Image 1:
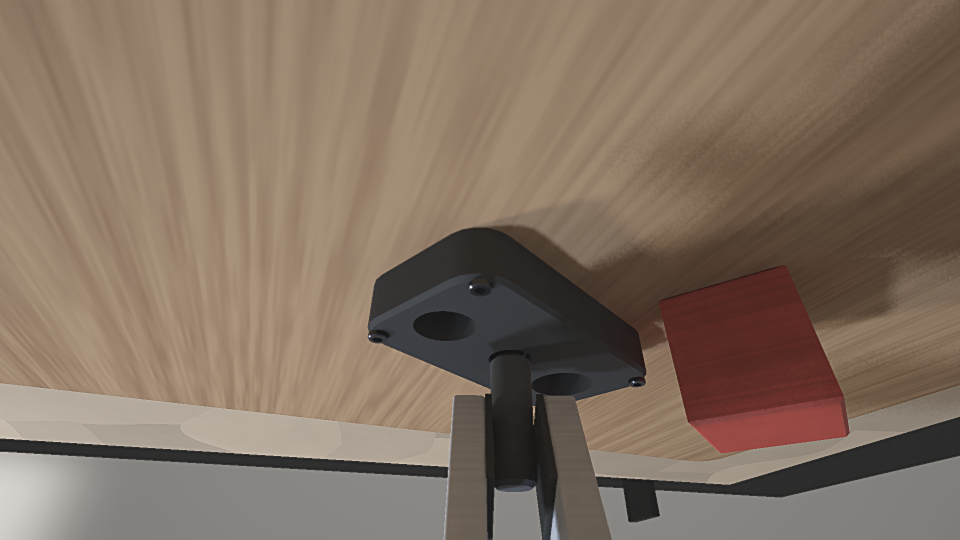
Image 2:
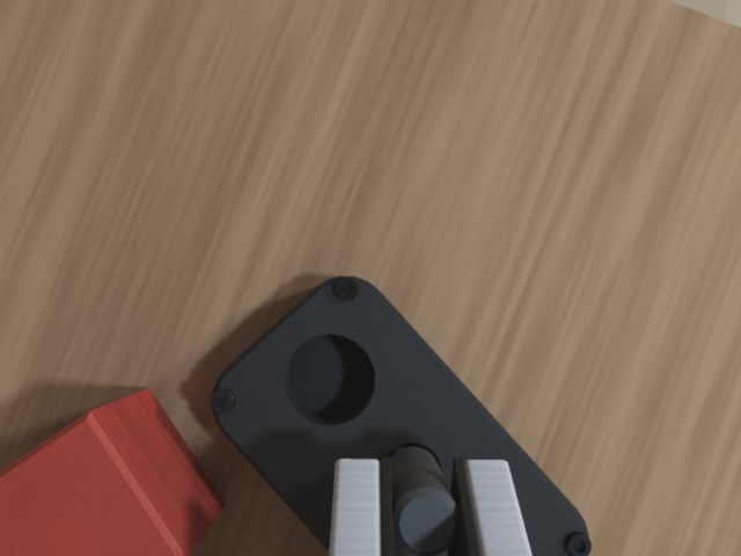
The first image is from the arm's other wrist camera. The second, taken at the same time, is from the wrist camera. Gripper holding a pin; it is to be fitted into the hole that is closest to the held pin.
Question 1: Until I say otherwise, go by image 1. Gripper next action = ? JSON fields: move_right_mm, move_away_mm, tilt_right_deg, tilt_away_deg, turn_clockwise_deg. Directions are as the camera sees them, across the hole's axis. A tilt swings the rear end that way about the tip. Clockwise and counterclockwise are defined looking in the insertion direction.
{"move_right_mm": -0.1, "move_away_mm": 0.0, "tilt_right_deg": 0, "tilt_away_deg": 0, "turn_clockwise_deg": 0}
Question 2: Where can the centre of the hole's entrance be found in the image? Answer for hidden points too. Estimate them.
(510, 359)
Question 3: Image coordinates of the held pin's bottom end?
(510, 359)
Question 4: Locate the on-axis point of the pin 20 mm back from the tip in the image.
(512, 422)
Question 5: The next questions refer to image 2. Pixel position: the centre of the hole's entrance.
(412, 471)
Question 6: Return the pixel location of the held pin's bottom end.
(411, 472)
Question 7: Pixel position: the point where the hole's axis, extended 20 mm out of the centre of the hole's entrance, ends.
(418, 495)
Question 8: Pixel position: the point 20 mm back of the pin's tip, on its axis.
(418, 495)
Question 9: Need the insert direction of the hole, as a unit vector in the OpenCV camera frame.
[-0.01, 0.04, 1.00]
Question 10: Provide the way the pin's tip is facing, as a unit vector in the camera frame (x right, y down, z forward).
[-0.01, 0.04, 1.00]
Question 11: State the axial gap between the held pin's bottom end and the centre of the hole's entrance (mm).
0 mm
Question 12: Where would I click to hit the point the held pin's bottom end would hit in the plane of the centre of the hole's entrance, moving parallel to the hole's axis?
(411, 471)
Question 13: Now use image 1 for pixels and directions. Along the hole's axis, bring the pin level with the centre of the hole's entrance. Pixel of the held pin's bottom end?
(510, 359)
